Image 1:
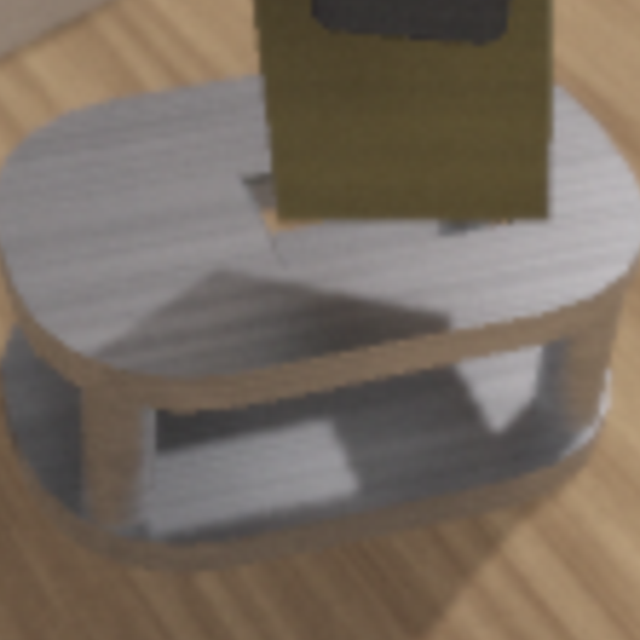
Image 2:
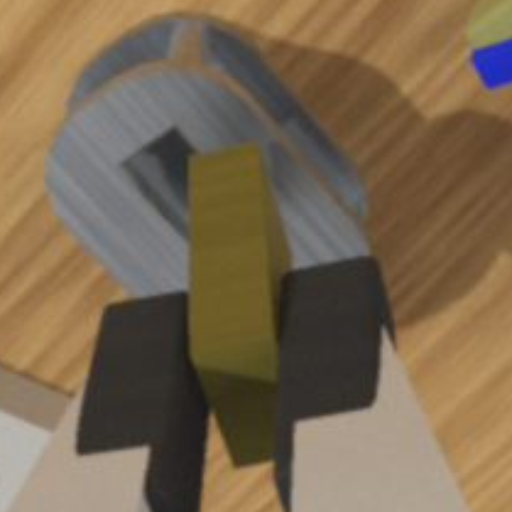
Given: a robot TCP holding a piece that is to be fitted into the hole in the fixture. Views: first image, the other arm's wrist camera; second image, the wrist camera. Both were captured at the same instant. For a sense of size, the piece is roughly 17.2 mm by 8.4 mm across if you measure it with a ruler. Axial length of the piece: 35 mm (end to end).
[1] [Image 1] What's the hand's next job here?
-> Swing the piece's back end 7° right and 3° to the far side, pivoting on its tip. Roll it 25° counterclockwise, as seen from its back end. Shift the piece 1.8 mm left and 7.1 mm to the far side. Then slide it straight in.

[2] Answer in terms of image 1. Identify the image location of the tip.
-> (416, 177)

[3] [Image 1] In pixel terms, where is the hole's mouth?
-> (386, 197)

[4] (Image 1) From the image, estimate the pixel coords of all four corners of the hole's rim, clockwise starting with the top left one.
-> (248, 180), (478, 139), (527, 215), (288, 260)

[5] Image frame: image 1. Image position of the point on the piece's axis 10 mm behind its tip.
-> (409, 57)

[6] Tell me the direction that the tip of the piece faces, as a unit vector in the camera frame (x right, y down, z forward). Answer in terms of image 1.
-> [0.14, 0.71, 0.69]

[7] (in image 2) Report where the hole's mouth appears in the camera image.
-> (192, 197)

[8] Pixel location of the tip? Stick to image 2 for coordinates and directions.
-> (240, 205)

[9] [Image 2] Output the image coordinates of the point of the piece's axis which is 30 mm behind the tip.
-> (251, 373)

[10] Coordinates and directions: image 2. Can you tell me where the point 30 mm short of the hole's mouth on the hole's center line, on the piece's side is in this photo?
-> (172, 329)

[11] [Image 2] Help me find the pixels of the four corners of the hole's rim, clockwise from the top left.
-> (121, 166), (174, 129), (263, 226), (210, 262)

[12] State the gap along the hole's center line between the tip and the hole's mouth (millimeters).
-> 8.0 mm

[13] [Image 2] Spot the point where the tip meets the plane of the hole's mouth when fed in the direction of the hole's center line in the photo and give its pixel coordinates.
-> (243, 174)

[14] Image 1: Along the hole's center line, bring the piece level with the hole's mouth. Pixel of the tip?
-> (405, 267)
